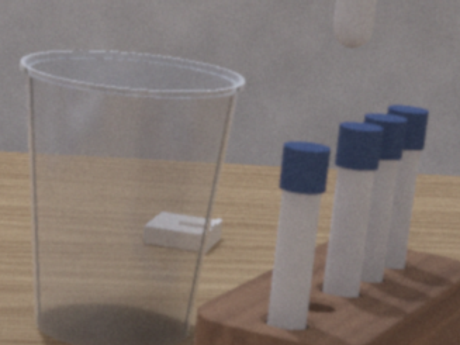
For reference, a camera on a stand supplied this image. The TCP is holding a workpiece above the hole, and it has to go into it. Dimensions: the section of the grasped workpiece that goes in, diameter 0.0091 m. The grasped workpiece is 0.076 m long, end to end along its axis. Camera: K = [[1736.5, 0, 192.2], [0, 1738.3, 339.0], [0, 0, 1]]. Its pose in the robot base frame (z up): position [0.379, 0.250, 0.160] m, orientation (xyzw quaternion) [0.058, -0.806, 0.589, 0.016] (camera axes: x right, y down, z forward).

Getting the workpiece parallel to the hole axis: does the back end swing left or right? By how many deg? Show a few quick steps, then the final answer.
Tip at [350, 47]
10 mm back along its center line: [355, 3]
If it were straight, that would be at [356, 3]
The difference has a component of 0.2 px left
At about 4.36 px/mm, that's 0.2 / 4.36 = 0.0 mm
Its back end leans asin(0.0 / 10) = 0° that way
=> 0°

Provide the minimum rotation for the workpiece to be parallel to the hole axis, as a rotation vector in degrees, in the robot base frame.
[0, 0, 0]

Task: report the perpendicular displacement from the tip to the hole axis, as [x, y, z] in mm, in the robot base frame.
[0.9, -5.9, 0.0]

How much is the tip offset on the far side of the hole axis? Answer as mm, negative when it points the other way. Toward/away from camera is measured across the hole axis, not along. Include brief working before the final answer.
Tip at [350, 47], hole at [315, 304]
Gap along the axis ≈ 64.2 mm
Pushed straight in, it lands at [318, 311]
Its miss has a component of 6.8 px to the near side
Scale that way ≈ 1.15 px/mm
Offset = 6.8 / 1.15 = 5.9 mm
=> -5.9

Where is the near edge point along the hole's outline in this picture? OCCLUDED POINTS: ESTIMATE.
[314, 310]

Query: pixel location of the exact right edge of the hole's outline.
[337, 307]

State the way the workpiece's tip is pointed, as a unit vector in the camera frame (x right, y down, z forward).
[-0.09, 0.95, 0.31]
